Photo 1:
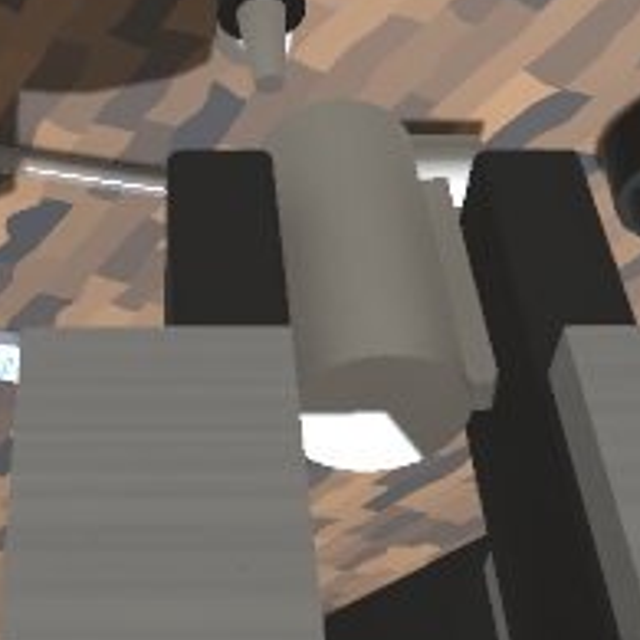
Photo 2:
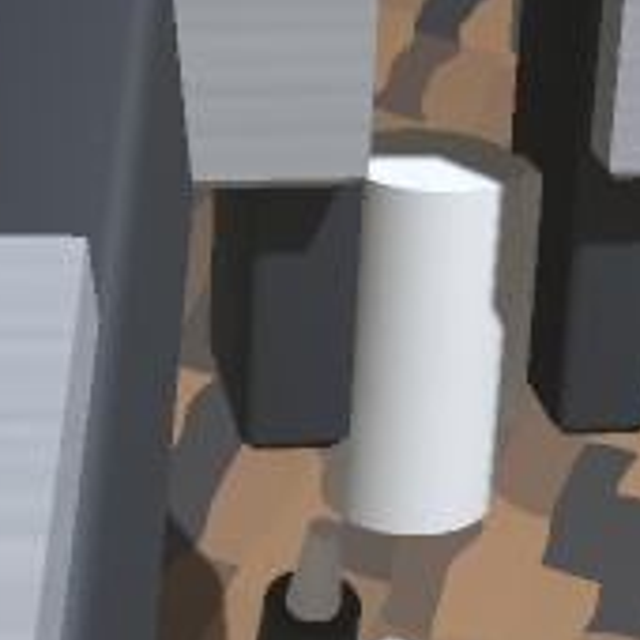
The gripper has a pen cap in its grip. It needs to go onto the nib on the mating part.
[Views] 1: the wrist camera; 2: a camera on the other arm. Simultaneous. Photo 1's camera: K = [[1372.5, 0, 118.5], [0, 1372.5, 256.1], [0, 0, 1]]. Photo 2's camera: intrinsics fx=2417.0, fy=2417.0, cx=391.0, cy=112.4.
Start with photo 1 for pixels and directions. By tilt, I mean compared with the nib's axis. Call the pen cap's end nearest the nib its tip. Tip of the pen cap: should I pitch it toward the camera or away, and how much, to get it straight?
Toward, 14°
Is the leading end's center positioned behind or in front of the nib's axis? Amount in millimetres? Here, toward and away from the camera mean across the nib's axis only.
4 mm behind
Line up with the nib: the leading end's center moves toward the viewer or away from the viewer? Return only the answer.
Toward
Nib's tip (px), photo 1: (269, 84)
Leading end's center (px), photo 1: (332, 157)
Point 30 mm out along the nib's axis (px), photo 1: (299, 353)
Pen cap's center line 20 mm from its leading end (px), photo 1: (358, 306)
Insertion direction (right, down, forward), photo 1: [-0.03, -0.86, 0.52]
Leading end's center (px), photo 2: (405, 495)
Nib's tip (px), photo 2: (324, 528)
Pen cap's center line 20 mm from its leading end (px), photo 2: (420, 290)
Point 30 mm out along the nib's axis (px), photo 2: (367, 265)
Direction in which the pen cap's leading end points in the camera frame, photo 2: [-0.06, 0.94, 0.33]
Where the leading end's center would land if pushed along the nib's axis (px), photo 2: (395, 551)
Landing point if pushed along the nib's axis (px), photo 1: (325, 103)
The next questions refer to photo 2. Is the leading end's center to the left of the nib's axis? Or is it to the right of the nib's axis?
Right
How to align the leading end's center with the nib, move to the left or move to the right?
Left
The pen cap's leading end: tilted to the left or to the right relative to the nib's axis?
Right
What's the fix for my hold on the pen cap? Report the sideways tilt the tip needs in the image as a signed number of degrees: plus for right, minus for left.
-5°
